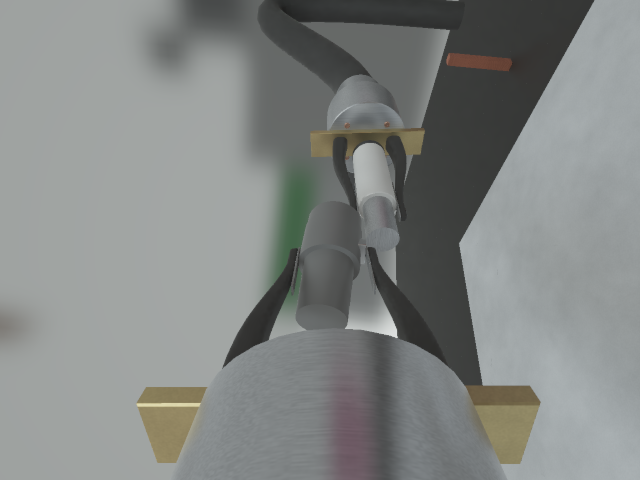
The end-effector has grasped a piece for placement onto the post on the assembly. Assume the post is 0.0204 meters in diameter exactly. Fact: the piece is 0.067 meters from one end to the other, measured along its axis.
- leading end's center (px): (335, 222)
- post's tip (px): (382, 240)
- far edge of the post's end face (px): (383, 251)
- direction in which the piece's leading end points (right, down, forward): [0.12, -0.70, 0.71]
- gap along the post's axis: 2 mm
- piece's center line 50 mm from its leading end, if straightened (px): (336, 289)
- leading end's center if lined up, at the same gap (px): (383, 242)
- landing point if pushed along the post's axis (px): (334, 220)
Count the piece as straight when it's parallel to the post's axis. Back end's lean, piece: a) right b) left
b
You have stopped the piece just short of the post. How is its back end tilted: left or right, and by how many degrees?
Left, 6°
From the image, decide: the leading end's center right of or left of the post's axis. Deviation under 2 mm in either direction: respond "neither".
left
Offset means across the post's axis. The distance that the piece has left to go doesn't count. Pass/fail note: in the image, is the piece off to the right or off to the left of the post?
Off to the left
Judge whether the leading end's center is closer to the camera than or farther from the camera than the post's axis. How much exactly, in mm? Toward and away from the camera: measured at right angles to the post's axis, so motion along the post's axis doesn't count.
closer, 20 mm
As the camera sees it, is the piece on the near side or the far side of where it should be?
the near side
